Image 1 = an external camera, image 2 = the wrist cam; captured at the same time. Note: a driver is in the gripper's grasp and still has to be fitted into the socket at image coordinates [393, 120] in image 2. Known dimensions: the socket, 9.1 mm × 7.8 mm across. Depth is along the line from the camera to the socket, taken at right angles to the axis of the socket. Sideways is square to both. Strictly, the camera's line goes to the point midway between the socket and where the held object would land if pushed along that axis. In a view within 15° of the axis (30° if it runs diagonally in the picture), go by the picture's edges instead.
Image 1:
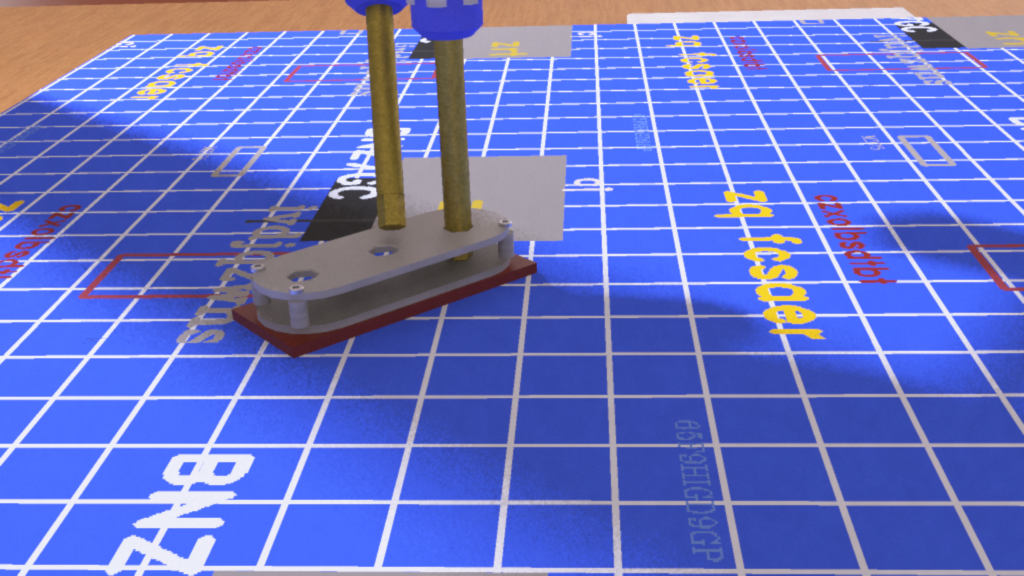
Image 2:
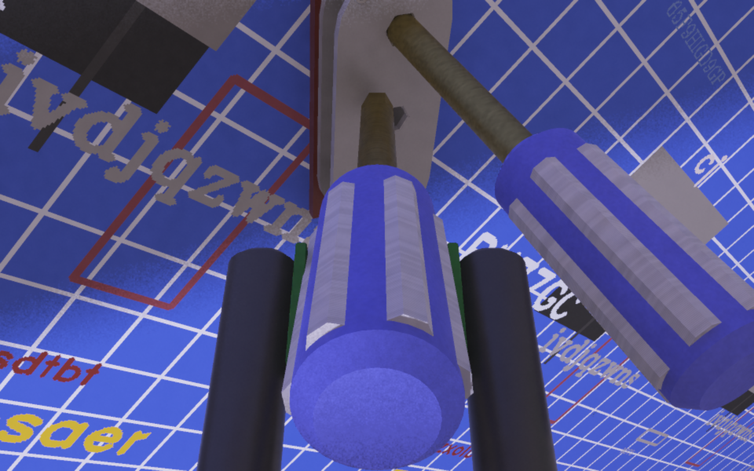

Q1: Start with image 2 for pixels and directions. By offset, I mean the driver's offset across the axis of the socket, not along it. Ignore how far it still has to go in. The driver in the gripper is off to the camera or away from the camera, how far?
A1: To the camera, 11 mm.
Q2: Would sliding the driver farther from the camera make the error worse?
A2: No
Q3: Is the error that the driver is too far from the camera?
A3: No
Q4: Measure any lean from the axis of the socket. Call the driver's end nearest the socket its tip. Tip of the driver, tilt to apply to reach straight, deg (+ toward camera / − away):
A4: 29°
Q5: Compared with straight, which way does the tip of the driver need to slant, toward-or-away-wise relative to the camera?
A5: Toward the camera
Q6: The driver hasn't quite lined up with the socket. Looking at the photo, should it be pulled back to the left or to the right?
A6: It should be pulled back to the right.
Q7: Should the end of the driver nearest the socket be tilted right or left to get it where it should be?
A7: left
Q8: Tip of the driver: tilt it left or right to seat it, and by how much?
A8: Left by 10°
